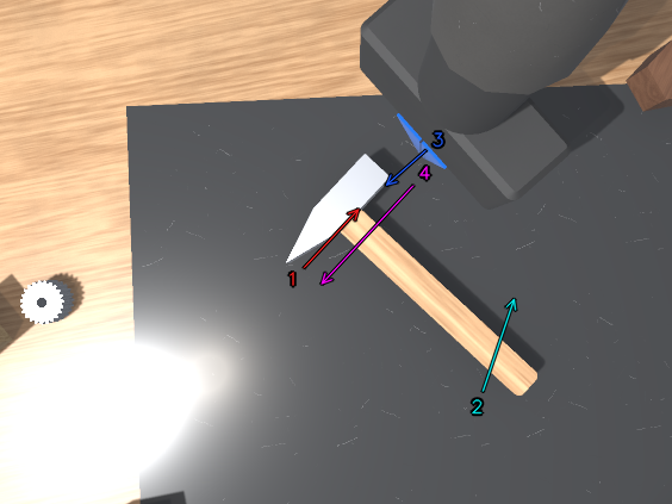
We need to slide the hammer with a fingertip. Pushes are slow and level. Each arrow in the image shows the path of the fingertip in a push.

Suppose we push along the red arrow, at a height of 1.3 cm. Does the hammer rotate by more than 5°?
No
